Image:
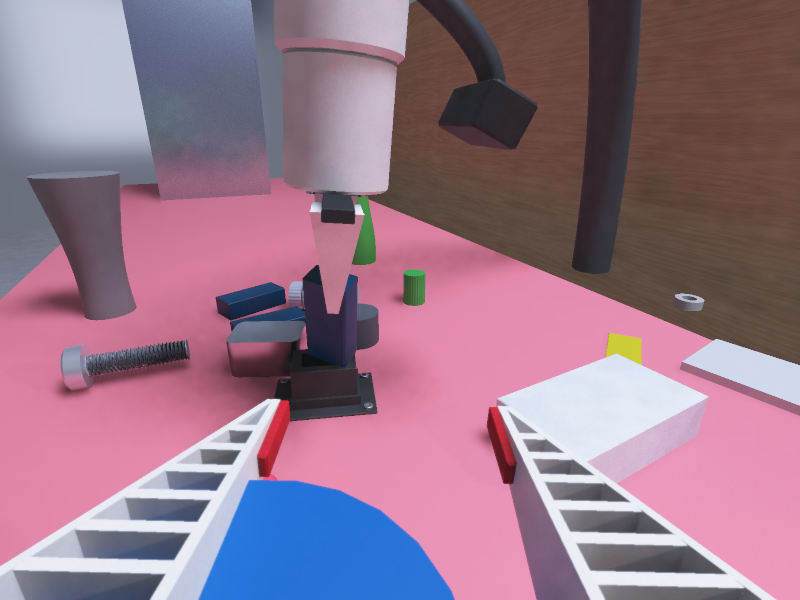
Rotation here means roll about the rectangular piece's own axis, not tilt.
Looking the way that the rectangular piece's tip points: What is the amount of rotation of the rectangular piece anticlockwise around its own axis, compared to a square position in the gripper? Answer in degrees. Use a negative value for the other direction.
-29
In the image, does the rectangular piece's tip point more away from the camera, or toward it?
Away
